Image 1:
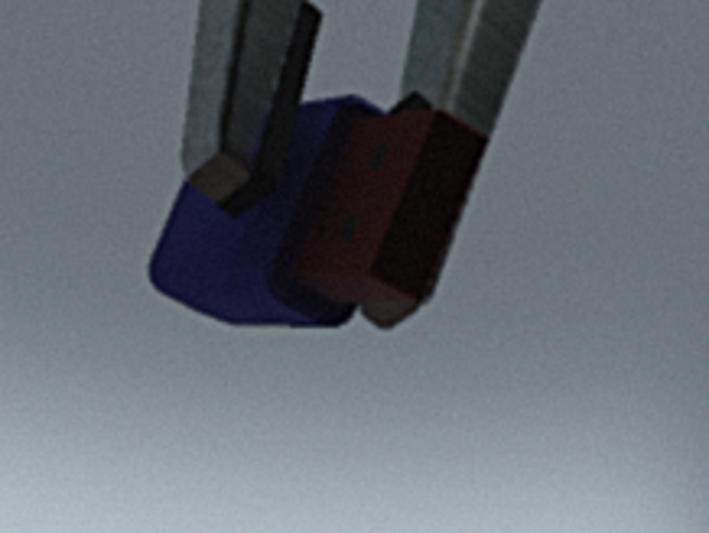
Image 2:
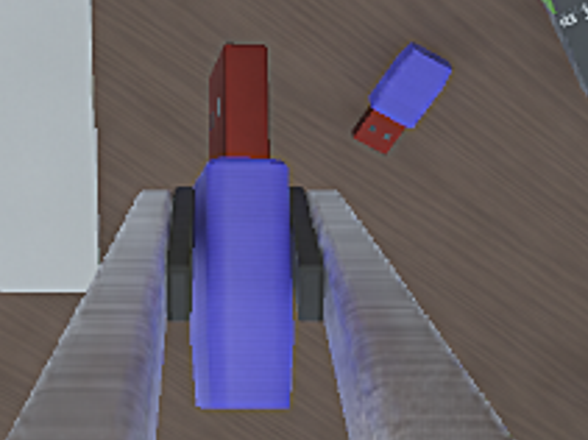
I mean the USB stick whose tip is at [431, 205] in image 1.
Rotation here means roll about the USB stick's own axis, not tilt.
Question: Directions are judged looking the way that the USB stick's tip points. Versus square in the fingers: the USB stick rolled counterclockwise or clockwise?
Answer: clockwise

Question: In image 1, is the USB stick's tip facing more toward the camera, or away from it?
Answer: toward

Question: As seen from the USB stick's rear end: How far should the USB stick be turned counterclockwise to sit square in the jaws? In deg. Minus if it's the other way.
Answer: +8

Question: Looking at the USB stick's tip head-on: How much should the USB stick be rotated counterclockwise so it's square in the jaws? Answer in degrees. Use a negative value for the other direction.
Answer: -8

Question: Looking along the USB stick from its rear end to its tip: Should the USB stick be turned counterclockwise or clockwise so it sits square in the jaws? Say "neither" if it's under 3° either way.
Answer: counterclockwise
